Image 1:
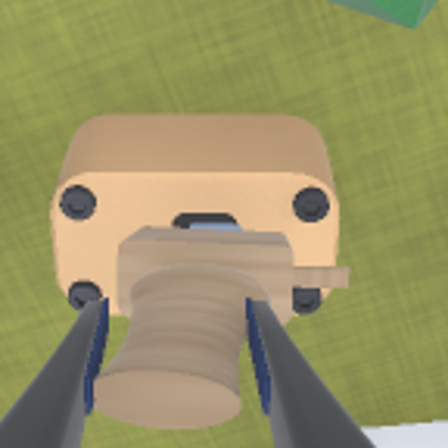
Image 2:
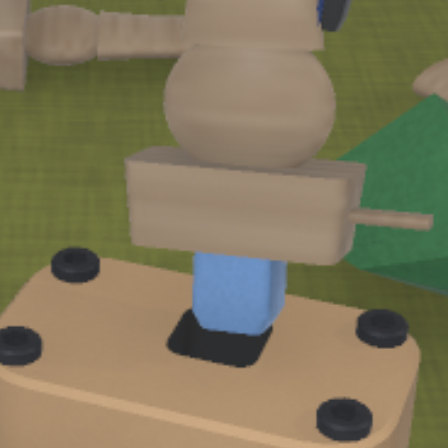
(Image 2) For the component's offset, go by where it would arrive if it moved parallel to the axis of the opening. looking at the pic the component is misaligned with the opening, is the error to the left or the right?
to the right
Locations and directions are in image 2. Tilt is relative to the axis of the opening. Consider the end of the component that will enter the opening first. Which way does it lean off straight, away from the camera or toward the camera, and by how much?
Toward the camera, 18°
